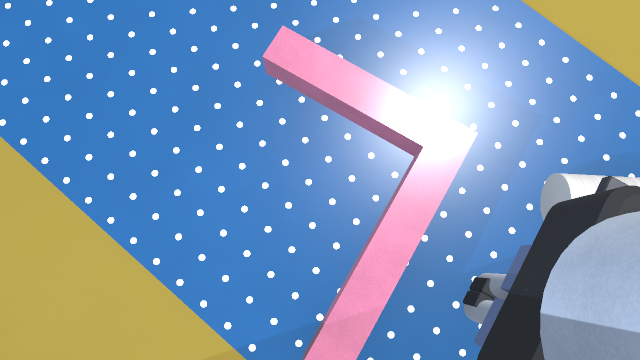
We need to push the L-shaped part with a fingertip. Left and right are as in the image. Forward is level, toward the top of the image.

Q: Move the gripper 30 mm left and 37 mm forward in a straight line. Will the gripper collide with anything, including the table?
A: Yes.
